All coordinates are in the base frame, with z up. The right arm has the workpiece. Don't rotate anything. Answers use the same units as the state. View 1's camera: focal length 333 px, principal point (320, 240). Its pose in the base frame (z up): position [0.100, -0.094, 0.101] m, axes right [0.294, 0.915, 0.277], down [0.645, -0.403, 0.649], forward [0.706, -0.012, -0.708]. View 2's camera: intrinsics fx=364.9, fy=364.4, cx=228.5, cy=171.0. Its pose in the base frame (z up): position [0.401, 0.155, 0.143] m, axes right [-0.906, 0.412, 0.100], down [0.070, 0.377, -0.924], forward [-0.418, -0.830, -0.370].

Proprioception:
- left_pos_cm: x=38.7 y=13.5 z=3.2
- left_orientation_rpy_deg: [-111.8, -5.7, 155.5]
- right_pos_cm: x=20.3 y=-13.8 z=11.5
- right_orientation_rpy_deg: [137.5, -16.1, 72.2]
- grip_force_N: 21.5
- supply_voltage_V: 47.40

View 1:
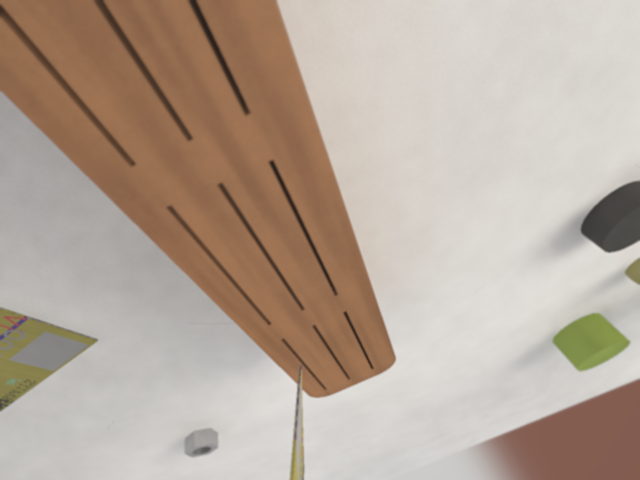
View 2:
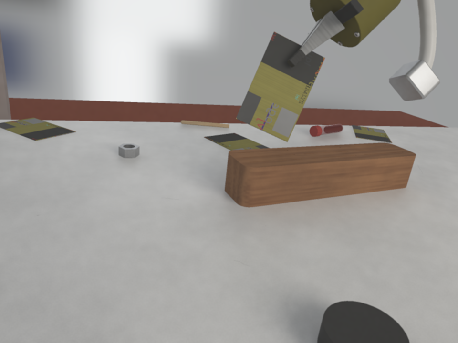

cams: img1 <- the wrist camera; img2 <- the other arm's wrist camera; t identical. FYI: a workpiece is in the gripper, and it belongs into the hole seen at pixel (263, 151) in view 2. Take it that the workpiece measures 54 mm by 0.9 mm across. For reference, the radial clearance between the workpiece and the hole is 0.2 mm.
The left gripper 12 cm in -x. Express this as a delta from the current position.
x=-12.0 y=0.0 z=0.0
